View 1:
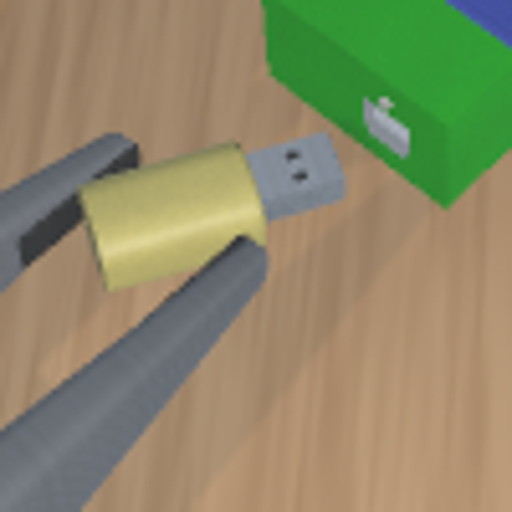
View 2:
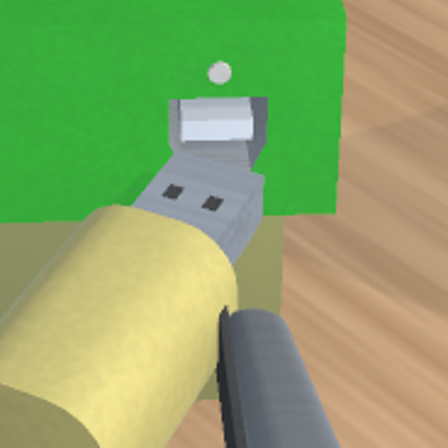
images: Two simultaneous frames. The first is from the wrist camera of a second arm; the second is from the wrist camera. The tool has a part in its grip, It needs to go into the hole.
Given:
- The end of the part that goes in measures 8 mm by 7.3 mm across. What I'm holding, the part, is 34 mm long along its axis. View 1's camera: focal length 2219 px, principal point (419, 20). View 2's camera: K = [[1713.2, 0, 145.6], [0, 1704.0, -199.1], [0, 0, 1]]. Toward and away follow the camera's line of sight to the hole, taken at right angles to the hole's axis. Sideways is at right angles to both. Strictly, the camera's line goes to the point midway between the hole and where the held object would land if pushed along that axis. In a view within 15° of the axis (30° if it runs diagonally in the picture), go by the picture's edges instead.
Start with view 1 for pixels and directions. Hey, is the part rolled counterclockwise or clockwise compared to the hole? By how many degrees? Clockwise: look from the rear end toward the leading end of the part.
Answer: 0 degrees
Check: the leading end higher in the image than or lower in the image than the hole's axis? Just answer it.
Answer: Higher
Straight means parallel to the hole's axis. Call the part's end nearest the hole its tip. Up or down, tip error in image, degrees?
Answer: Down 27°
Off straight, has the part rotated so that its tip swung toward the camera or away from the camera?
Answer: Toward the camera
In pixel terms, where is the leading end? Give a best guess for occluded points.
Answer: (336, 169)
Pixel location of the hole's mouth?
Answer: (386, 129)
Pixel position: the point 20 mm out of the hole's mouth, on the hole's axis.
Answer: (285, 224)
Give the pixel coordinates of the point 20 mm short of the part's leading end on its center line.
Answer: (194, 210)
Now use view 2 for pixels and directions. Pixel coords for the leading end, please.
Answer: (219, 197)
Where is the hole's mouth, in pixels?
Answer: (218, 135)
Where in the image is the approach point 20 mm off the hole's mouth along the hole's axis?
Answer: (239, 285)
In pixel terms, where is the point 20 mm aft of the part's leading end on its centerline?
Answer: (113, 340)
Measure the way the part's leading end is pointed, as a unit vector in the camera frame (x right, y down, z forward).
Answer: [0.43, -0.35, 0.83]
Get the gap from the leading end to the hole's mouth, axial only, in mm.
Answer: 9
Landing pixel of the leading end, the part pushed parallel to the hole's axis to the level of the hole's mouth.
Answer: (211, 132)
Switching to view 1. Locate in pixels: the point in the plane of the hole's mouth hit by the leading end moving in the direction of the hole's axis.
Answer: (383, 126)
